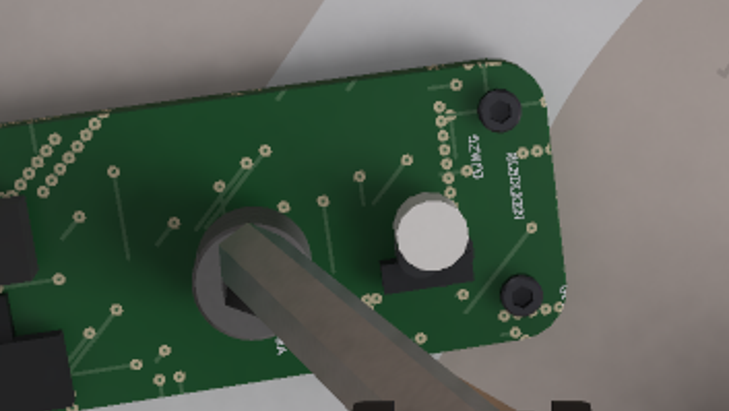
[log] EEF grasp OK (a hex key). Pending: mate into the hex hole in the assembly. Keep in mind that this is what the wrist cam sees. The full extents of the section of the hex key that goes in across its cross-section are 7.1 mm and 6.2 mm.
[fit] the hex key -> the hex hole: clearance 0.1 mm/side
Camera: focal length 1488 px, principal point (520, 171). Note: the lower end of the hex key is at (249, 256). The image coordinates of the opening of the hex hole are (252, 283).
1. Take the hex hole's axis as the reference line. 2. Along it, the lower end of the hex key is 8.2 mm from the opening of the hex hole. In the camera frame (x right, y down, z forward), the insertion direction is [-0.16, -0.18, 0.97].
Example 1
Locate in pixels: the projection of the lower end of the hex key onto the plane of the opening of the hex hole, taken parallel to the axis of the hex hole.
(251, 238)
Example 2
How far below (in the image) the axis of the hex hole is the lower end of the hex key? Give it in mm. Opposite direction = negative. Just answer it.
-4.9
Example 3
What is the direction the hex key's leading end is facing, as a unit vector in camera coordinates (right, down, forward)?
[-0.41, -0.17, 0.90]
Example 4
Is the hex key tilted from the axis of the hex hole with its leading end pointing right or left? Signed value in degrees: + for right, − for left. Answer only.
-15
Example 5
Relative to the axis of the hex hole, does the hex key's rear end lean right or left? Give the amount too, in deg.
right, 15°
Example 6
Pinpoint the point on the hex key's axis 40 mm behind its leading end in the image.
(381, 375)
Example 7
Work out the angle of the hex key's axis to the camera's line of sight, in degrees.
19°
